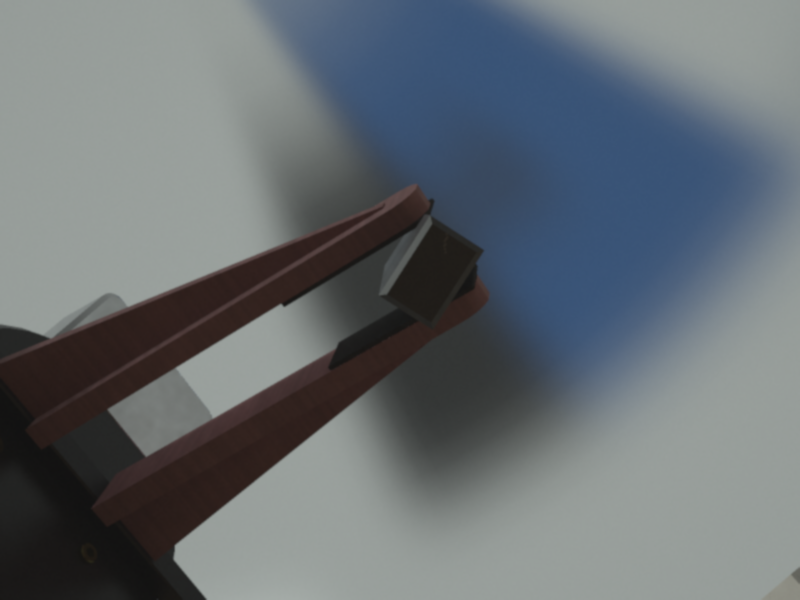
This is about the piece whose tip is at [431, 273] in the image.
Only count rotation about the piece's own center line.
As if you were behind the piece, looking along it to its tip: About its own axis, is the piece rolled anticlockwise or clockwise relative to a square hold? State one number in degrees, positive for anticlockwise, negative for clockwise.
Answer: -23
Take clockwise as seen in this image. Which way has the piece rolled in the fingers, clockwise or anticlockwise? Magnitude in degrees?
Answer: Anticlockwise, 23 degrees
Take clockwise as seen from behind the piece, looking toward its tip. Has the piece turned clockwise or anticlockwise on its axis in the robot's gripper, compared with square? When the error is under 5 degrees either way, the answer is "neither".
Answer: Clockwise
